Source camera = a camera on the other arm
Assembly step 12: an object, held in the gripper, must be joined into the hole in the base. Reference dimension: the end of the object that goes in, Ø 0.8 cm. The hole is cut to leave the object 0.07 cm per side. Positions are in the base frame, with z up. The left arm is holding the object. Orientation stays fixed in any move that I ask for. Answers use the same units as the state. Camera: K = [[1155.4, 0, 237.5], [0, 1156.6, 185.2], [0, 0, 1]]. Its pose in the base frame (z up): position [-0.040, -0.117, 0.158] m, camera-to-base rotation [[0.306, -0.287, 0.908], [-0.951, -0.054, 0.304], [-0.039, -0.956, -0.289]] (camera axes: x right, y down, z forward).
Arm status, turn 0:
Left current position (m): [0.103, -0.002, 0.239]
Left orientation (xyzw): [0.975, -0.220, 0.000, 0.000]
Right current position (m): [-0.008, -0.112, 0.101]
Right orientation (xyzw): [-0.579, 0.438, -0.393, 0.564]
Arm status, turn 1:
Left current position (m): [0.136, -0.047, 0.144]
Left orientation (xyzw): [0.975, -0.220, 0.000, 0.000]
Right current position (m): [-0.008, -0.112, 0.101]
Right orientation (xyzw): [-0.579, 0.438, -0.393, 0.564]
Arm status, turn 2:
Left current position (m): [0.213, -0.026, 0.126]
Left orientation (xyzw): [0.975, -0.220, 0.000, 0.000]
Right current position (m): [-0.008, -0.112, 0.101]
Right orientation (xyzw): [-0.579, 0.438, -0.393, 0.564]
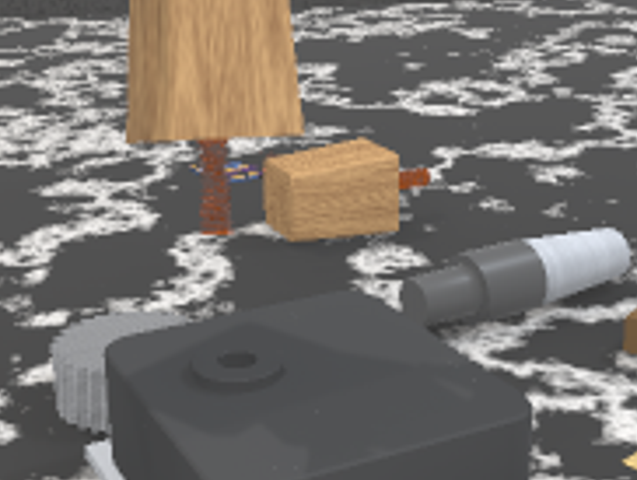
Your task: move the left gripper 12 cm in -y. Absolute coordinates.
[0.213, -0.146, 0.126]
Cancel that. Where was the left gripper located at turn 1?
[0.136, -0.047, 0.144]
